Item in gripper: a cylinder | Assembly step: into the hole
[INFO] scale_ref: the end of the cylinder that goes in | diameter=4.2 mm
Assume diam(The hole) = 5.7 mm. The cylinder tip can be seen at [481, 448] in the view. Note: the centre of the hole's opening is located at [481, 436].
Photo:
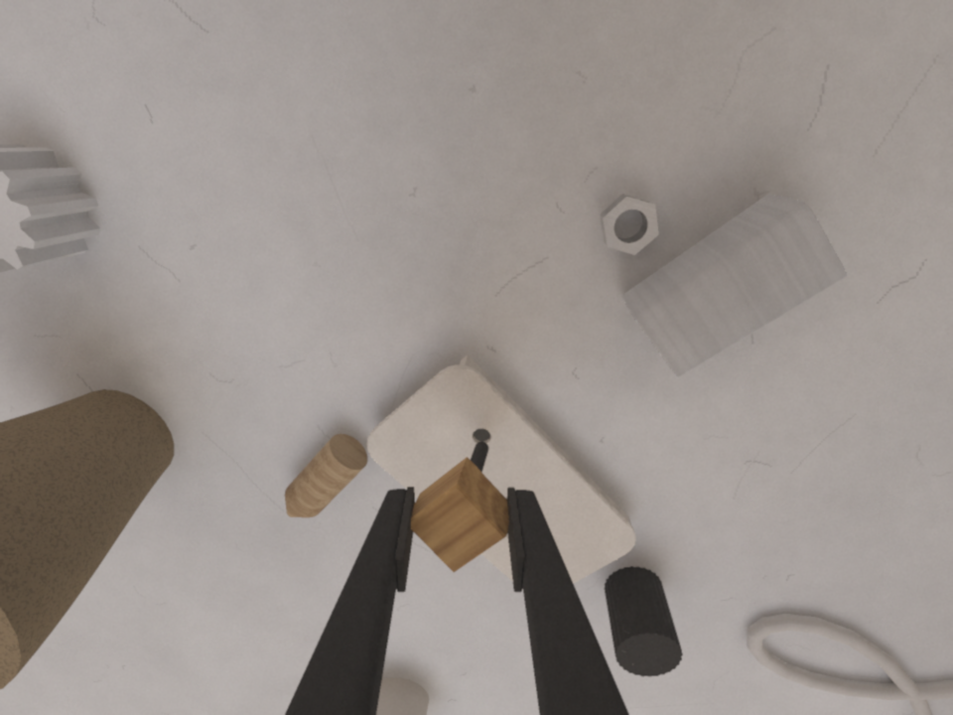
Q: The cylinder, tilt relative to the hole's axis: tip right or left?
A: right
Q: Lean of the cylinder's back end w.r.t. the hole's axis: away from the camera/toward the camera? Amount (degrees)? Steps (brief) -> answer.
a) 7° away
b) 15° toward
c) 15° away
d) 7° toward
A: If it were straight, the cylinder would be seen about 34° from end-on
It's seen about 27° from end-on
Its back end leans 34 - 27 = 7° toward the camera, so its tip points away from the camera
Answer: d
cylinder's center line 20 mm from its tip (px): [470, 481]
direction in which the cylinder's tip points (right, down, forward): [0.15, -0.29, 0.95]
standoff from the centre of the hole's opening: 5.9 mm
